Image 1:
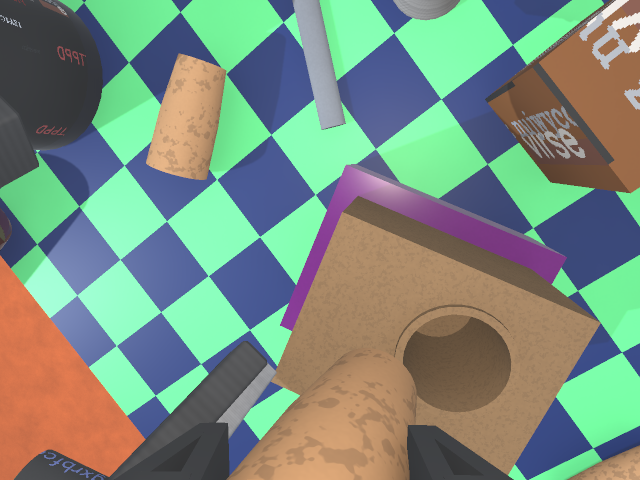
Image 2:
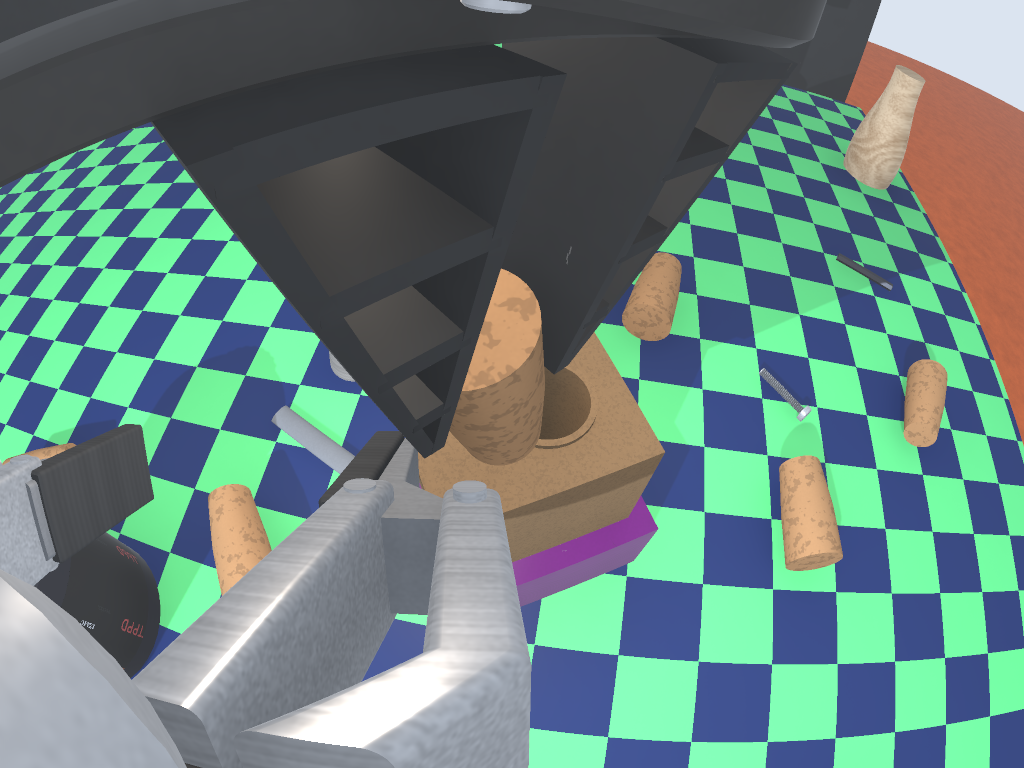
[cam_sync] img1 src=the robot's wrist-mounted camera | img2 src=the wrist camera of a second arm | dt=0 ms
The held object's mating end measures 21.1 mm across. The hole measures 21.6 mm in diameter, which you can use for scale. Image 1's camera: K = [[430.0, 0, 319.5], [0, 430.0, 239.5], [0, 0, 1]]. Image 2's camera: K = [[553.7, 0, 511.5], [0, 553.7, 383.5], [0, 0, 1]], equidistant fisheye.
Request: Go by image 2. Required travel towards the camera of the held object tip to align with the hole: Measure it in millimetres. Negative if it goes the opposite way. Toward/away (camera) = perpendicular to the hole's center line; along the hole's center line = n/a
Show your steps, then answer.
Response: Image 2: leading end at (500, 427), hole at (546, 400)
Image 1: leading end at (371, 389), hole at (455, 364)
Let g be the gap along the axis, d the offset away from image 2's camera, and s the offset to the right in image 2
s ≈ -9.7 mm
In image 2 it looks -7.0 mm out along the axis: 0.55 g + 0.84 d + 0.06 s = -7.0
In image 1 it looks 1.1 mm out along the axis: 0.45 g - 0.35 d + 0.82 s = 1.1
Solving: g = 9.4 mm, d = -13.8 mm
Answer: -13.8

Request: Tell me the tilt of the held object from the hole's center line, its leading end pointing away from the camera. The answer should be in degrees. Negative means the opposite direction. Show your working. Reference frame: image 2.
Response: Leading end at (500, 427)
30 mm back along its center line: (476, 357)
If it were straight, that would be at (501, 337)
The difference has a component of 19.8 px towards the camera
At about 4.79 px/mm, that's 19.8 / 4.79 = 4.1 mm
Its tail end leans asin(4.1 / 30) = 8° that way, so its leading end points away from the camera
Answer: 8

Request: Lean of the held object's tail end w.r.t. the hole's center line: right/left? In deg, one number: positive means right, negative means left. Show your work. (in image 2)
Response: Leading end at (500, 427)
30 mm back along its center line: (476, 357)
If it were straight, that would be at (501, 337)
The difference has a component of 22.3 px left
At about 6.06 px/mm, that's 22.3 / 6.06 = 3.7 mm
Its tail end leans asin(3.7 / 30) = 7° that way, so its leading end points right
Answer: -7

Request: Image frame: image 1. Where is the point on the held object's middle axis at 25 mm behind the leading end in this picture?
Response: (330, 478)

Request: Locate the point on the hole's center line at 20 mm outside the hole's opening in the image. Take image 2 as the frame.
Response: (553, 348)

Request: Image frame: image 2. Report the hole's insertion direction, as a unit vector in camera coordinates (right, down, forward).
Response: [-0.02, 0.57, 0.82]

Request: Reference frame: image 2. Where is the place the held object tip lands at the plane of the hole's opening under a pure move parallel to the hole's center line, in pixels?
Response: (500, 447)

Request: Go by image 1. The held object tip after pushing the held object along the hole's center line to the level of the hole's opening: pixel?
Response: (373, 367)
